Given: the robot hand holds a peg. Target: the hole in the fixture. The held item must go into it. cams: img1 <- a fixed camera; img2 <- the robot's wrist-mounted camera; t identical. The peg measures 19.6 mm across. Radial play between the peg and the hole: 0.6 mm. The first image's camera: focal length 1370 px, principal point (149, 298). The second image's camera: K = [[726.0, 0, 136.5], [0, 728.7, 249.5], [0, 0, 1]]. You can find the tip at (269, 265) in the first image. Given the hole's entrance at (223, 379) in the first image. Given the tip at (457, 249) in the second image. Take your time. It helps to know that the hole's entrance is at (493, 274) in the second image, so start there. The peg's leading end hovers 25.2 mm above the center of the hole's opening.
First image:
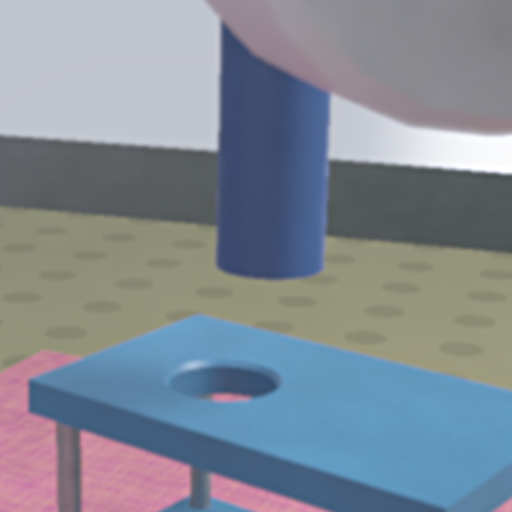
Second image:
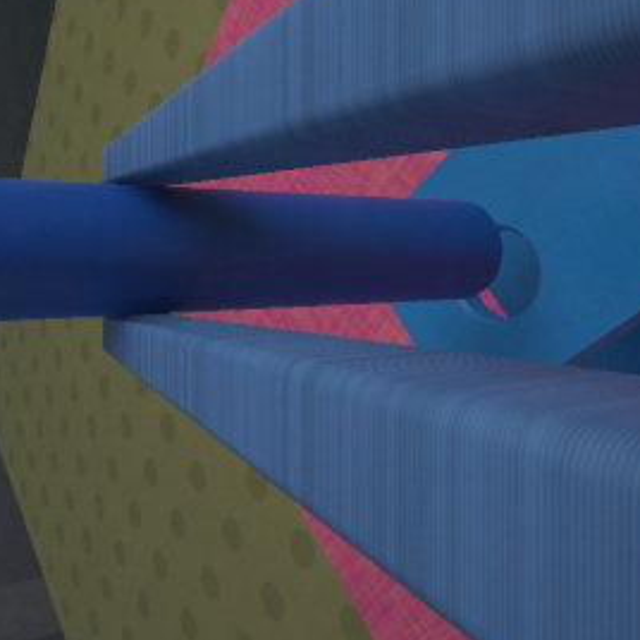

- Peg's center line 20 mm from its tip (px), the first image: (273, 156)
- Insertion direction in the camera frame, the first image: [0.00, 0.96, 0.29]
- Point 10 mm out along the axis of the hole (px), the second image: (464, 275)
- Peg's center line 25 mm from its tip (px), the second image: (365, 249)
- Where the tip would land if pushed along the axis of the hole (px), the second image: (536, 249)
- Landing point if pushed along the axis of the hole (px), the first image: (265, 395)

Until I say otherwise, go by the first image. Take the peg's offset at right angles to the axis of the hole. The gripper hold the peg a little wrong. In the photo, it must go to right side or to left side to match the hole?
Left side

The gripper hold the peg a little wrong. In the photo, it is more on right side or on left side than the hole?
Right side

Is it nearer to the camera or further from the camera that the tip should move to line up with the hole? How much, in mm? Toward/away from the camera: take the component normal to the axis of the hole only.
8.2 mm further

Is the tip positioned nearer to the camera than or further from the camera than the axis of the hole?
Nearer
